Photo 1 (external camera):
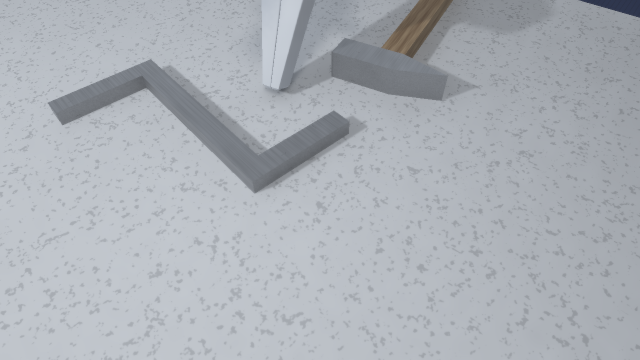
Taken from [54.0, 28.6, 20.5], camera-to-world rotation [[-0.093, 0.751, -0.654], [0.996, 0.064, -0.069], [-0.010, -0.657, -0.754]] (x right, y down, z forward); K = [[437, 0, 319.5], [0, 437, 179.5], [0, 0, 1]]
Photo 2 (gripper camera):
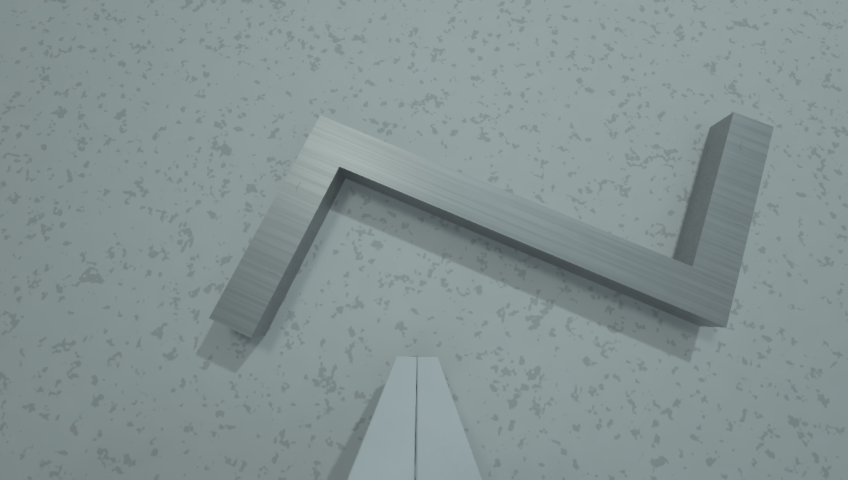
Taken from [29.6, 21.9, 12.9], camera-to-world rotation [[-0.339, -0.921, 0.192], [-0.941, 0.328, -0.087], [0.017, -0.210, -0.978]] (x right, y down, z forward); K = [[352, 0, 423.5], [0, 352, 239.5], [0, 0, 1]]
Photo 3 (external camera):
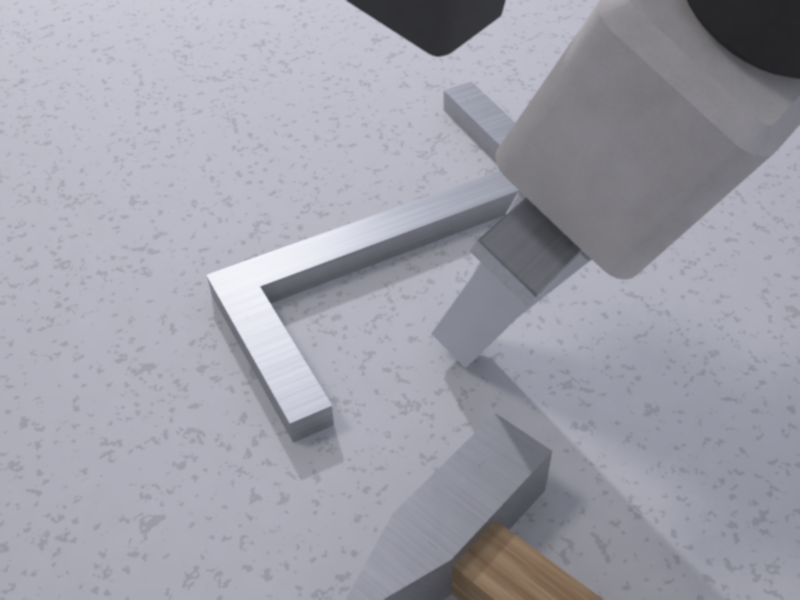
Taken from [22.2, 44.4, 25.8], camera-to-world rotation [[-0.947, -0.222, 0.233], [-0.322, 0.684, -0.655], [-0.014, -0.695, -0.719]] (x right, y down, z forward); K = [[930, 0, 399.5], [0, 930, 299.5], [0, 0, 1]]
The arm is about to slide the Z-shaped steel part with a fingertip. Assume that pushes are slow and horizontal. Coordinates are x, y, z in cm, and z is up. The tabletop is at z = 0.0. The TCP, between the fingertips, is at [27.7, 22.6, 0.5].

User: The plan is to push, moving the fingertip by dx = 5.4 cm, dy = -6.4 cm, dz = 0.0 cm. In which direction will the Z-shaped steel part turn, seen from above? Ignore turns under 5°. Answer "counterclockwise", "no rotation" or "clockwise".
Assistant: no rotation
